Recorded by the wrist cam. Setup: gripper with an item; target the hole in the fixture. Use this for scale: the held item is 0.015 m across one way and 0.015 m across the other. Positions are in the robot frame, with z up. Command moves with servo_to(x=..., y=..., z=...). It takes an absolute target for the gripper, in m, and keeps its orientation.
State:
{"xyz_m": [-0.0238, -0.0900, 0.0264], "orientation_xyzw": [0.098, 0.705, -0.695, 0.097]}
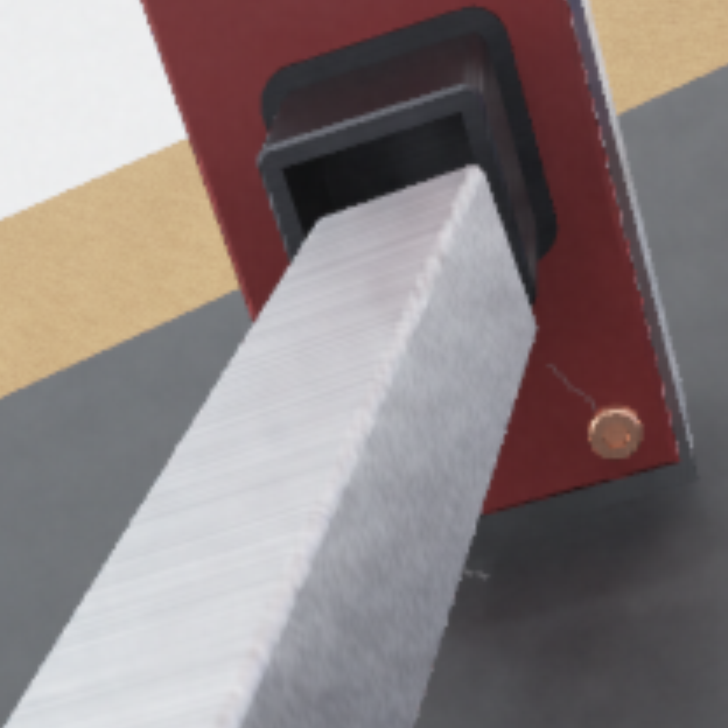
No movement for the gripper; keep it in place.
servo_to(x=-0.0238, y=-0.0900, z=0.0264)
